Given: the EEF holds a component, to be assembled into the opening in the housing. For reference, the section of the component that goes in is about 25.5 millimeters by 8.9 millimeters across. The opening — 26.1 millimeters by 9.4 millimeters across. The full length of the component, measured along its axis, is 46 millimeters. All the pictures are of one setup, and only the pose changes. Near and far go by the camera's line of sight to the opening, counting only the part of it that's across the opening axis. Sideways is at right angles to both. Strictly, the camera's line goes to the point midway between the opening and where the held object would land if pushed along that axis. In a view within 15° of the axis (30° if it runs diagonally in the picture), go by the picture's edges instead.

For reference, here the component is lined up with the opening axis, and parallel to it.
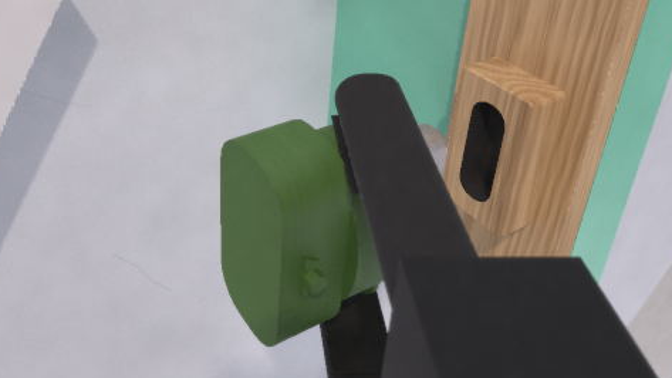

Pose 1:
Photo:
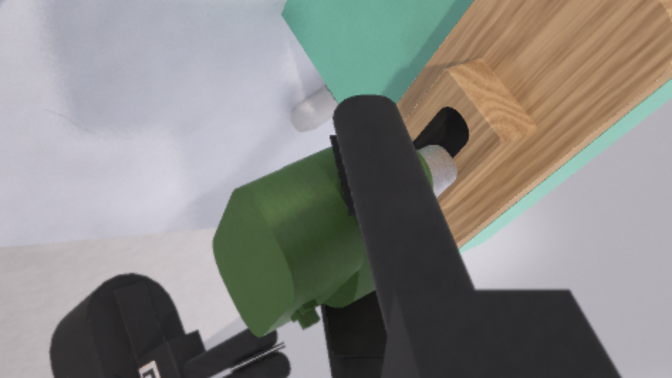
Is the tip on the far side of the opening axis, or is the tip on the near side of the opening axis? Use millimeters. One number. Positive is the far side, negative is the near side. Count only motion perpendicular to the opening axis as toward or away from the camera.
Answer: -1.8

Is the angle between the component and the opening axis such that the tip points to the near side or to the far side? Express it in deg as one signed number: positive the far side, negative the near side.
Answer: -4

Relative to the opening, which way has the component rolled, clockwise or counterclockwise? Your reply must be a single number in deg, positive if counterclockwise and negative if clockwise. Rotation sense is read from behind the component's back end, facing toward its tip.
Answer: -2

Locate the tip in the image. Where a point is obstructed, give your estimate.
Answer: [426, 179]

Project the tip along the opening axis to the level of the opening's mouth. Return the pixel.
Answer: [451, 169]

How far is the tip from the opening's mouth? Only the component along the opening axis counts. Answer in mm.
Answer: 7.3 mm

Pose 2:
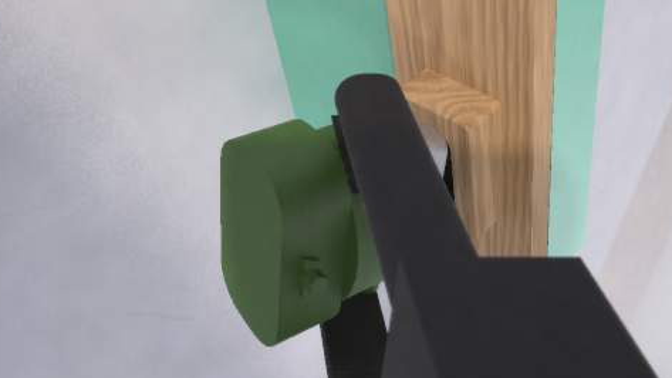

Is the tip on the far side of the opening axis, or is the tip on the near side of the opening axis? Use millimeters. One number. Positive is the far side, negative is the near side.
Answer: -3.6

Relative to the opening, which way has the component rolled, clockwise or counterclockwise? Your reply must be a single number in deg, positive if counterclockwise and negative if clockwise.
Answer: -1

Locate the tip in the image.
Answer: [427, 174]

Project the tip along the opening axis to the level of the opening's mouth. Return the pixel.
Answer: [440, 162]

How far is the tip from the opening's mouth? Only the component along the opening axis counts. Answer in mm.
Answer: 4.4 mm

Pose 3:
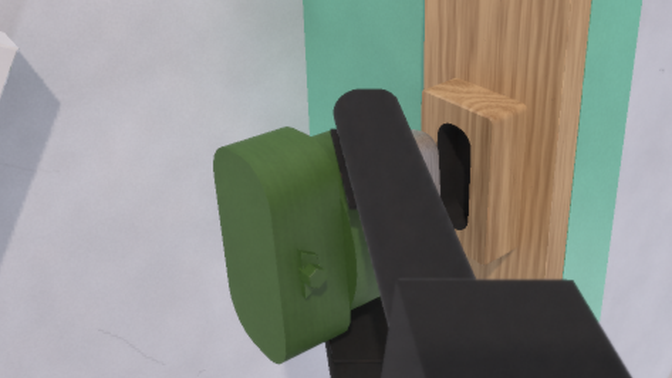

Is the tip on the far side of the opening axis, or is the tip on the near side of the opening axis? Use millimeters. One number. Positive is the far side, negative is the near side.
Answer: 1.7

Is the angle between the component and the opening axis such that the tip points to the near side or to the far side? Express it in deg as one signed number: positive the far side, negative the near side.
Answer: 0

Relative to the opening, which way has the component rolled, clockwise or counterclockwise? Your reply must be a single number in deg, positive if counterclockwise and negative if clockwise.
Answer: 7

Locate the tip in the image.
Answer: [426, 183]

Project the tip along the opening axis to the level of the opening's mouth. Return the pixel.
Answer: [445, 174]

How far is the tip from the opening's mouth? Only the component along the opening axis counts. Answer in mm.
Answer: 5.9 mm

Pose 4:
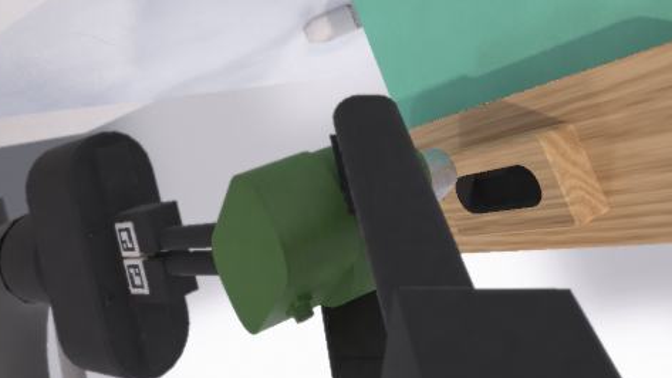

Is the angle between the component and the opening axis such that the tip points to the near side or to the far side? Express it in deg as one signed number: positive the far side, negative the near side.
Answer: -4

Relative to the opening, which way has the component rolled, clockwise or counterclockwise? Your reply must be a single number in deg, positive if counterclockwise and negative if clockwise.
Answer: 22

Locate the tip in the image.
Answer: [428, 185]

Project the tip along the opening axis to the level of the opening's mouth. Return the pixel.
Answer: [483, 163]

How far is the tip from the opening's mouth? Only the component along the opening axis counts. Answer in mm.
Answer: 17.1 mm

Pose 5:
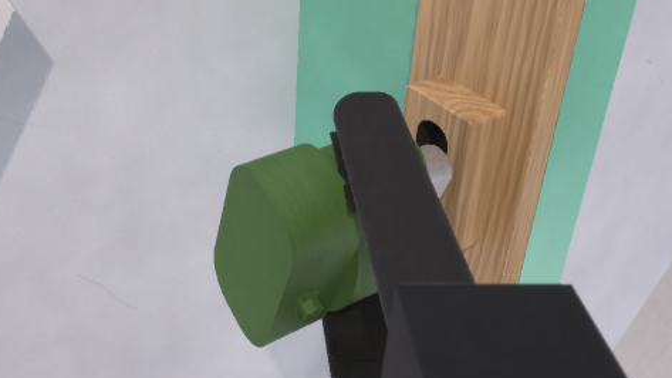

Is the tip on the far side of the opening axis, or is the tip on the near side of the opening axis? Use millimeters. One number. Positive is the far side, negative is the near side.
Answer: -2.9

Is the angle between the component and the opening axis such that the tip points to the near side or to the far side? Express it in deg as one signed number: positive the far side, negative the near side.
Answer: 0

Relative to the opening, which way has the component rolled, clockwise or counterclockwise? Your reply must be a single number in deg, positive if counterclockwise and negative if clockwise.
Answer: -17

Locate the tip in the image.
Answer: [425, 187]

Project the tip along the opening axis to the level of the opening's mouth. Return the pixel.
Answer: [441, 181]

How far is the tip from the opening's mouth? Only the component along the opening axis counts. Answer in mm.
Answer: 4.7 mm

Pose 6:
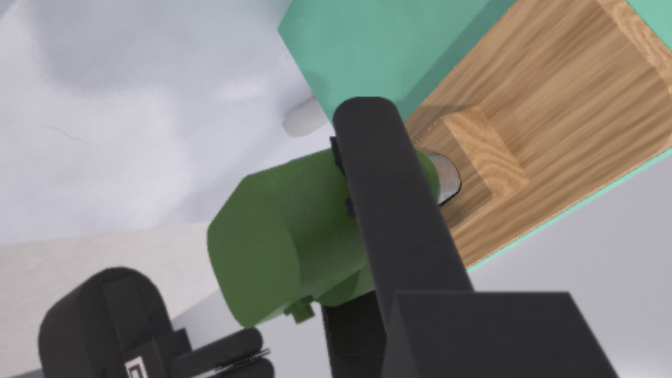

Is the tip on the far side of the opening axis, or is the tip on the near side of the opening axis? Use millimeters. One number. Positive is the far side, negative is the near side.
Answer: -3.9

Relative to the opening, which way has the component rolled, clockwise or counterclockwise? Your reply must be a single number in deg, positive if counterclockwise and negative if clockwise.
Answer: -2

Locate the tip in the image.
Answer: [425, 189]

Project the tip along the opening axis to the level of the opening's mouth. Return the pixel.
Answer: [435, 185]

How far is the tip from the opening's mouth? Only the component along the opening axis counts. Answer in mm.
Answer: 2.8 mm
